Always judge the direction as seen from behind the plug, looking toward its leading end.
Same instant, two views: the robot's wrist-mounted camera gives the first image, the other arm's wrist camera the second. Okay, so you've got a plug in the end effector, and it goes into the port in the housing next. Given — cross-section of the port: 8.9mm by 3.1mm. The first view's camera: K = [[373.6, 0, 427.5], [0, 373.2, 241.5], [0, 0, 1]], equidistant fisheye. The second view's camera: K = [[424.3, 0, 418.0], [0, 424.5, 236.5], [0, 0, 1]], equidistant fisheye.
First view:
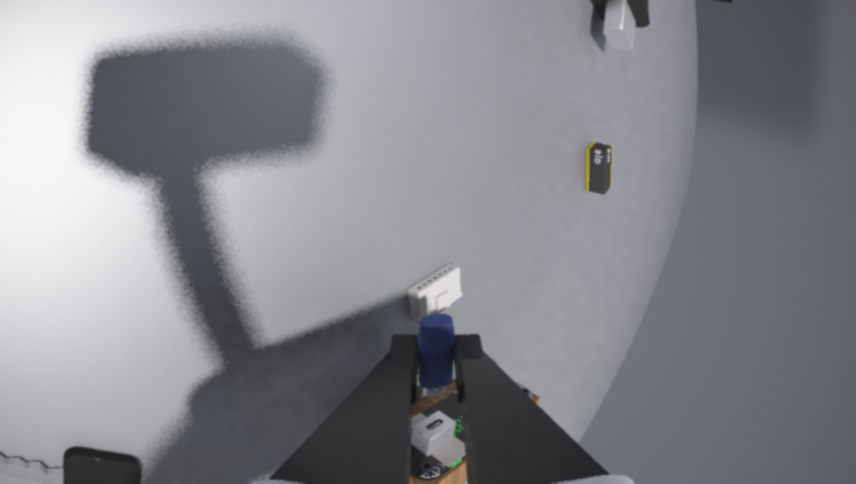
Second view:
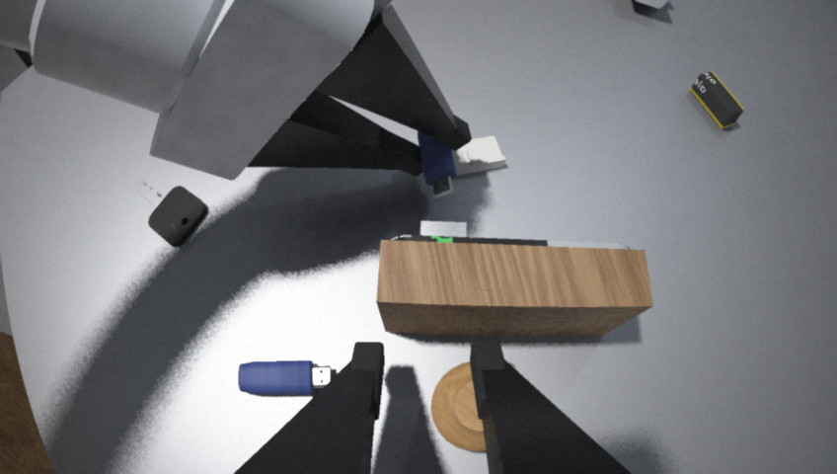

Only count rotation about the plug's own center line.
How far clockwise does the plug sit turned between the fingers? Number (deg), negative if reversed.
-15.9

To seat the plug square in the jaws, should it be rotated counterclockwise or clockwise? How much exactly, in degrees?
15.9° clockwise
